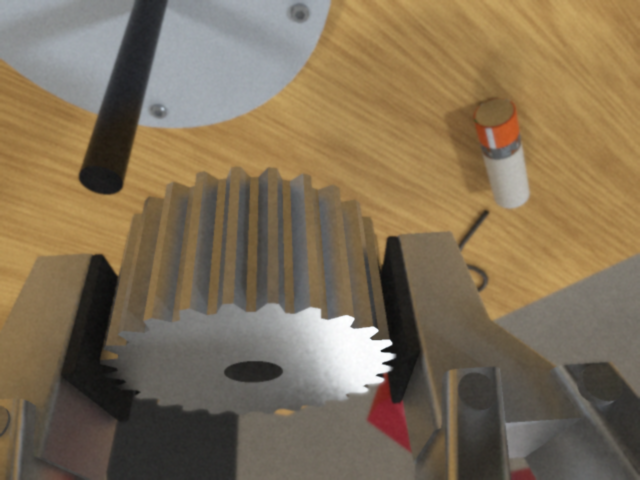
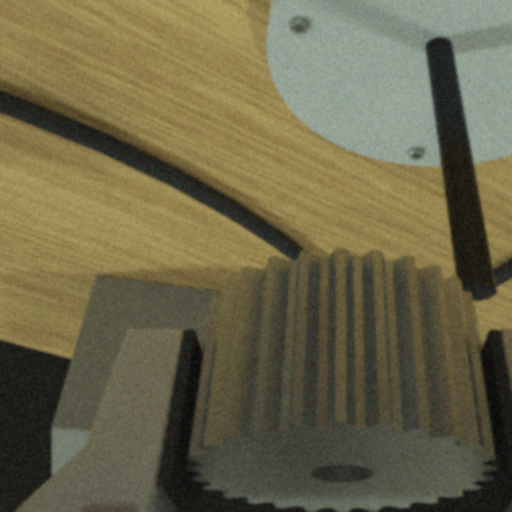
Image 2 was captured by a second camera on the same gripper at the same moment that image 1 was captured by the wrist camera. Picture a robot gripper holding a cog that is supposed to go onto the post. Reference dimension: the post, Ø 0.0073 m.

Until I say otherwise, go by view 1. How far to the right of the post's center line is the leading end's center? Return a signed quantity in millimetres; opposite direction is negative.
28
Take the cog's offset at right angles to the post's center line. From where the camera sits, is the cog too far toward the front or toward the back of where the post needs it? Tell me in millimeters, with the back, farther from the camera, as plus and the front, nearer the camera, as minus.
+2 mm
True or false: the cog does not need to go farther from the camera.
True
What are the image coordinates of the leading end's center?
(256, 252)
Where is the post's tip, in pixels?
(101, 181)
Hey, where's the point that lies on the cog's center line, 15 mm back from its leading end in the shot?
(254, 327)
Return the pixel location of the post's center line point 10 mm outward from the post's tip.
(88, 226)
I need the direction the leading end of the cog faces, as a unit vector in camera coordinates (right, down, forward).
[-0.06, -0.81, 0.59]
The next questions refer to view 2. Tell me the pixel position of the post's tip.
(477, 292)
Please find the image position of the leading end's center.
(342, 315)
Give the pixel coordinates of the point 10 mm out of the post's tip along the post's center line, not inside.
(486, 346)
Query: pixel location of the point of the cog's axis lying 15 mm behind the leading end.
(342, 414)
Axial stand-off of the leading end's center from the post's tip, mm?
9 mm
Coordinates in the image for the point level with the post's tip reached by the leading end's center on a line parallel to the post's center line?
(342, 262)
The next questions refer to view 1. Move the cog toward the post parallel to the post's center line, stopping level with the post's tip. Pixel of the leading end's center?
(257, 212)
